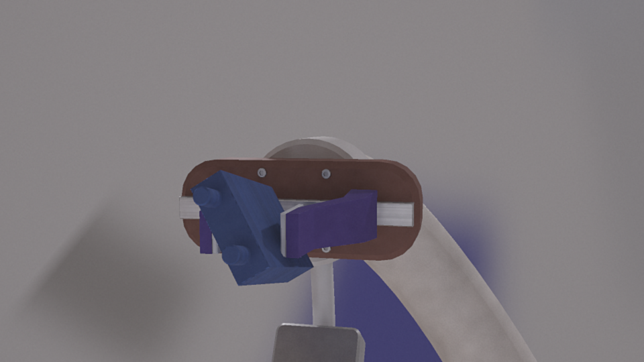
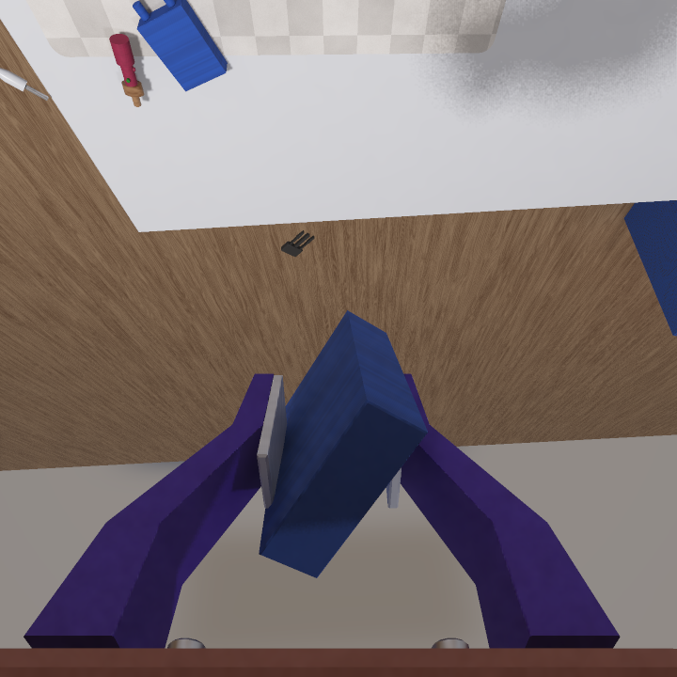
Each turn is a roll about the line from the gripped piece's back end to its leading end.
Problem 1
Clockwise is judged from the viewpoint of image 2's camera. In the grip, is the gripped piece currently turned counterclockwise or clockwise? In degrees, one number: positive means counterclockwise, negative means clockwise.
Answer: -32
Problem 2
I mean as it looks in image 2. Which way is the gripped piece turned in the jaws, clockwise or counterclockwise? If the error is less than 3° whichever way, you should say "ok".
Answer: Clockwise
